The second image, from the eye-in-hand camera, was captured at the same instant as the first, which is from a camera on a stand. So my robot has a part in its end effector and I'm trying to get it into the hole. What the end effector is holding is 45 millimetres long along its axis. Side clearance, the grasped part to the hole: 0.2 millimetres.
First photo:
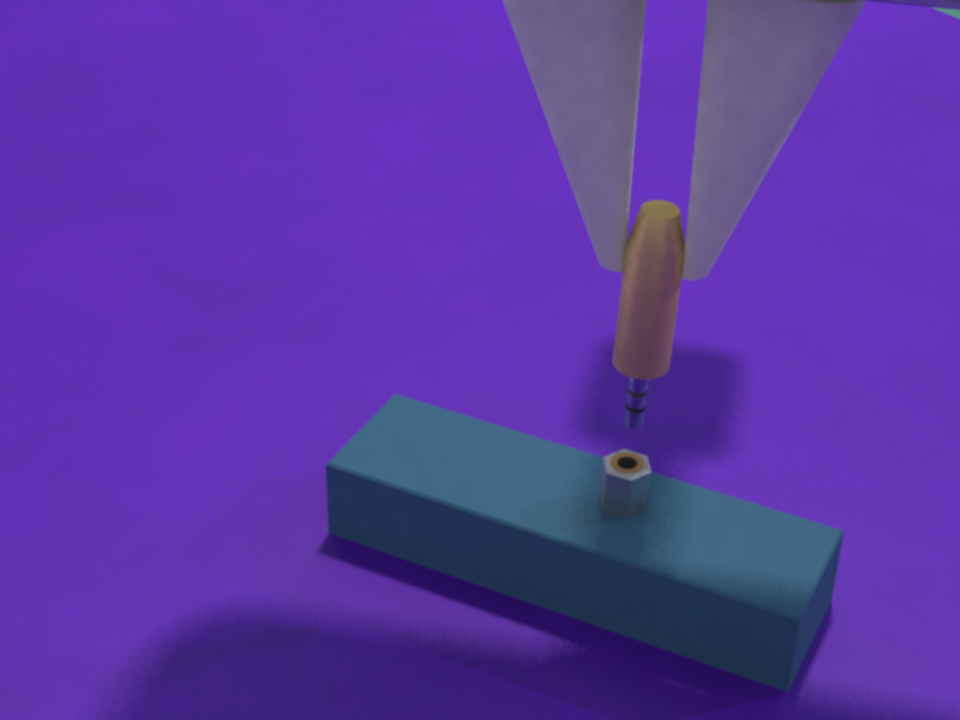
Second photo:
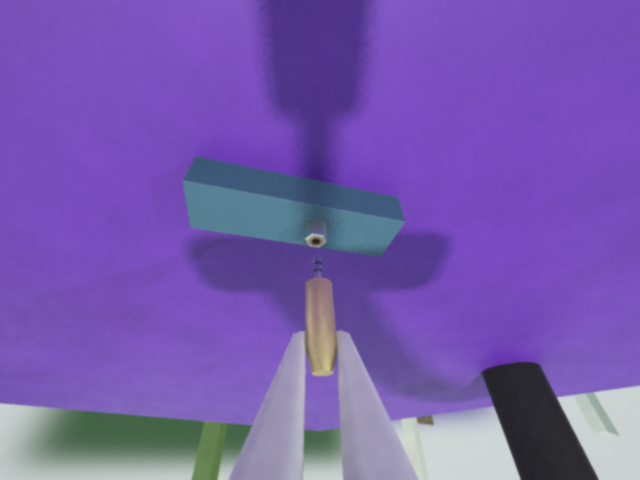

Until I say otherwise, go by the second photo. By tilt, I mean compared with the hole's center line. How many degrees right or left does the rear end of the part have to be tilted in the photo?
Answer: 2.0° left.
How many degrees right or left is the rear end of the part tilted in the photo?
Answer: 2.0° right.
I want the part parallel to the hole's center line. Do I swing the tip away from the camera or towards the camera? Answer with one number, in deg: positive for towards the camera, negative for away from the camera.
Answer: -0.1
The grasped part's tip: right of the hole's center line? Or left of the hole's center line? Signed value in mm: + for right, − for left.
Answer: 0.5
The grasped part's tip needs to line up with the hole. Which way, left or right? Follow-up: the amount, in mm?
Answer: Left, 0.5 mm
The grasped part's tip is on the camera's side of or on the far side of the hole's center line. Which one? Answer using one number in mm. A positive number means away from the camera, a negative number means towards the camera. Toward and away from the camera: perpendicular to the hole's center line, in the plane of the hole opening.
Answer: -0.4
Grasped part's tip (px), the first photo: (633, 426)
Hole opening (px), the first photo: (627, 463)
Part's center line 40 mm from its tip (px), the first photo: (656, 237)
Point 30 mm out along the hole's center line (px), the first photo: (638, 327)
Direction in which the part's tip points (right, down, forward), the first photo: [-0.05, 0.83, 0.56]
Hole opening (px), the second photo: (315, 241)
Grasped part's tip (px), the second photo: (317, 255)
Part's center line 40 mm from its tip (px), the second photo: (321, 354)
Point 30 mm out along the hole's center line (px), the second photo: (315, 303)
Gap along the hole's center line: 8.3 mm
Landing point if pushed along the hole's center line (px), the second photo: (317, 240)
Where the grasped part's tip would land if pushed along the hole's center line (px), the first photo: (630, 462)
